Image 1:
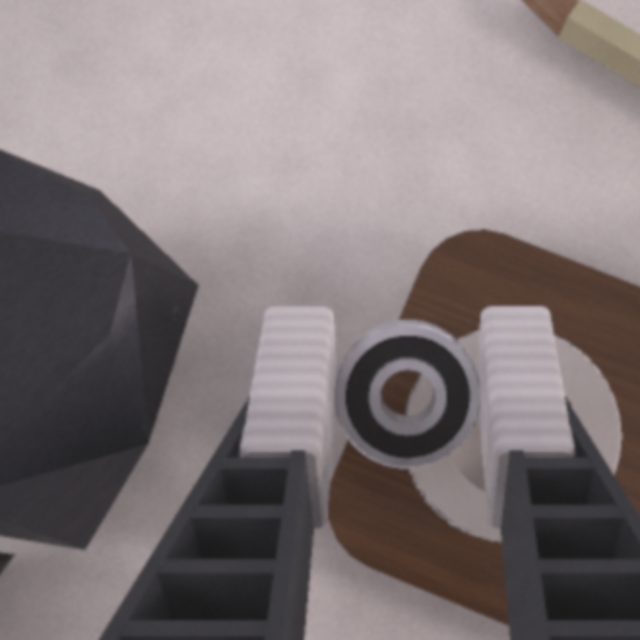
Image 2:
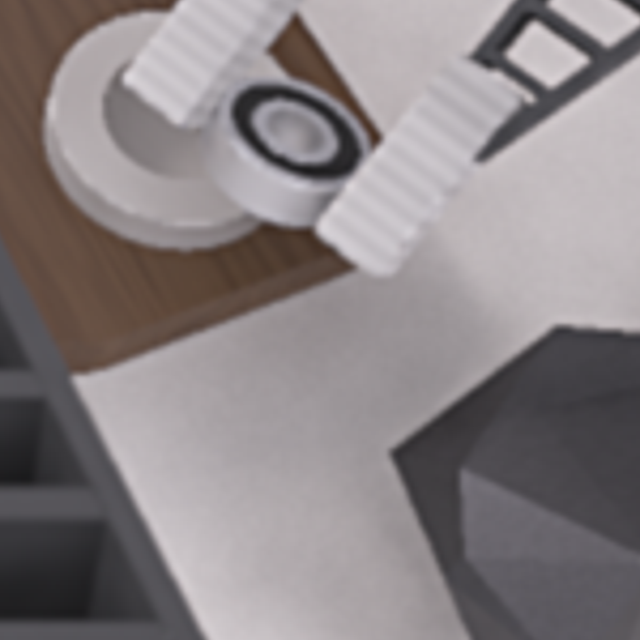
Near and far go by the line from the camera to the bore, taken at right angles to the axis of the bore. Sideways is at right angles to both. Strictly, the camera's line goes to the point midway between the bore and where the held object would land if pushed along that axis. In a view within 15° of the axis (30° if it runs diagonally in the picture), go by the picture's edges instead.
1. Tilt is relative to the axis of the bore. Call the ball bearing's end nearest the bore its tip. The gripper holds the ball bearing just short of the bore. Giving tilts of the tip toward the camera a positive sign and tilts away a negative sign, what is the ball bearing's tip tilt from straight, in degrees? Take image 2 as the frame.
+18°
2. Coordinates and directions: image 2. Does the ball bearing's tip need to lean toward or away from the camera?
It needs to lean away from the camera.
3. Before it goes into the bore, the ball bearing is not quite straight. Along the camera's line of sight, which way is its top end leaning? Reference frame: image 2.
Away from the camera
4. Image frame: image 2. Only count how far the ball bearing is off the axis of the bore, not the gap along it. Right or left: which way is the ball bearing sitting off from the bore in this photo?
right
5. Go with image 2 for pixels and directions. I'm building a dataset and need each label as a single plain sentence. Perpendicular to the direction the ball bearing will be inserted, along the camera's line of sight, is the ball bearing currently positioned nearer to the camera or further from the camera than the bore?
It is positioned nearer to the camera.
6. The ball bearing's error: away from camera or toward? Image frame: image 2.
Toward the camera.
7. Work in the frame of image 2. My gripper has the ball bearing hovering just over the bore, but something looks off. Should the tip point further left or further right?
Further right.
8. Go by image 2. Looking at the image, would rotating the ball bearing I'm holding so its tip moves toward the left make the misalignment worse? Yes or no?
Yes
